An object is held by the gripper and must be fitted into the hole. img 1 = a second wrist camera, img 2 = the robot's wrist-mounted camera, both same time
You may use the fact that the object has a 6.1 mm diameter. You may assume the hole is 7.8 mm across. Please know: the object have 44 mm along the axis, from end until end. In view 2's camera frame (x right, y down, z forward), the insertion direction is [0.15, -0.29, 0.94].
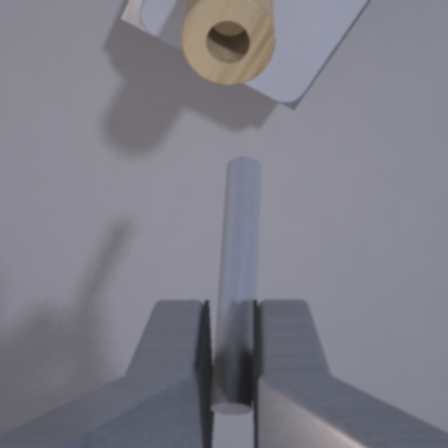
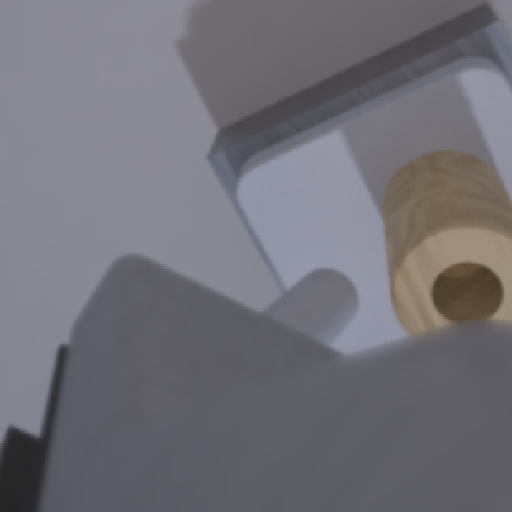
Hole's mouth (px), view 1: (227, 42)
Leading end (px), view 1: (244, 167)
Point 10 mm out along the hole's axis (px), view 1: (226, 69)
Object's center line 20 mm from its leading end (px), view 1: (238, 266)
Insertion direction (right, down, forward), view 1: [0.01, -0.69, 0.72]
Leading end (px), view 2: (327, 299)
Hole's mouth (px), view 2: (467, 293)
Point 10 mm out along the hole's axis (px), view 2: (479, 340)
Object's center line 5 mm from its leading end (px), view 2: (313, 313)
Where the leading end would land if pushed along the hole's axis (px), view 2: (329, 236)
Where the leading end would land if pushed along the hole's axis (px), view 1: (245, 123)
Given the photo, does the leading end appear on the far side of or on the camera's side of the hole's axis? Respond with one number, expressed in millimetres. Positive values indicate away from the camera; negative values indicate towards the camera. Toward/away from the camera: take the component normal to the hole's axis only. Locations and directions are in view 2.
-8.4
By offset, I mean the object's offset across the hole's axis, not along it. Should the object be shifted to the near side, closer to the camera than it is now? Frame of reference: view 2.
No
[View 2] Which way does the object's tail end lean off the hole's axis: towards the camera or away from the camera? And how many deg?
14° towards
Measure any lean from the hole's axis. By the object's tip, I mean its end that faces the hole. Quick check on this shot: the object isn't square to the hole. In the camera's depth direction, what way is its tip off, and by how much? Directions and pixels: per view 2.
Away from the camera, 14°
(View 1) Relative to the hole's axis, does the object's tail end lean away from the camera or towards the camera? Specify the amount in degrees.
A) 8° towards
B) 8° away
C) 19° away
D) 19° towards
C
